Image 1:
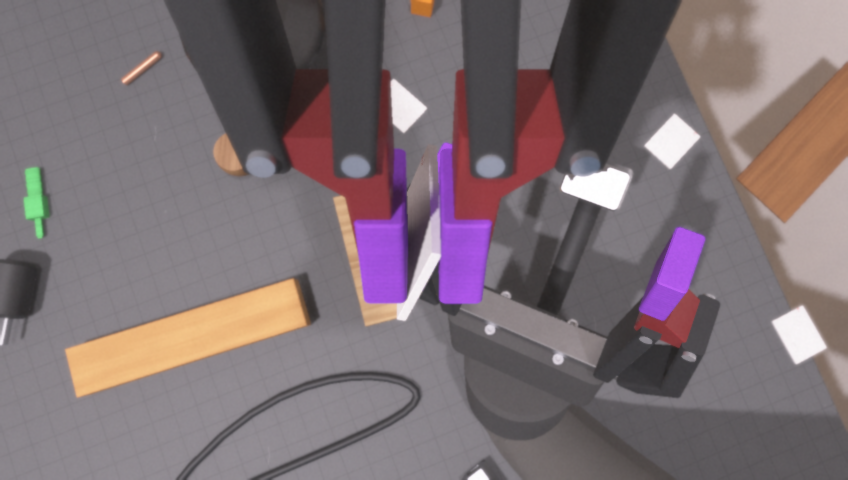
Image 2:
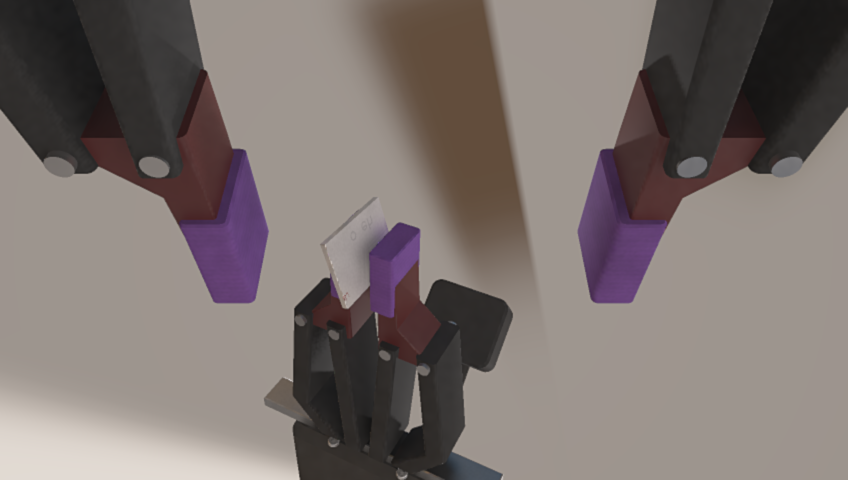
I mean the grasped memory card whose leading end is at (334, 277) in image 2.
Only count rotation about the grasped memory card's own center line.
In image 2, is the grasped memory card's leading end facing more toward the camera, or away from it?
Toward
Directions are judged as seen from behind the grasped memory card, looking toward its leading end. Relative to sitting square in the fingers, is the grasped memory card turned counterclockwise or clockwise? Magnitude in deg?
Clockwise, 18°
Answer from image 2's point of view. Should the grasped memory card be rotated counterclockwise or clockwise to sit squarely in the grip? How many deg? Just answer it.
Clockwise, 18°
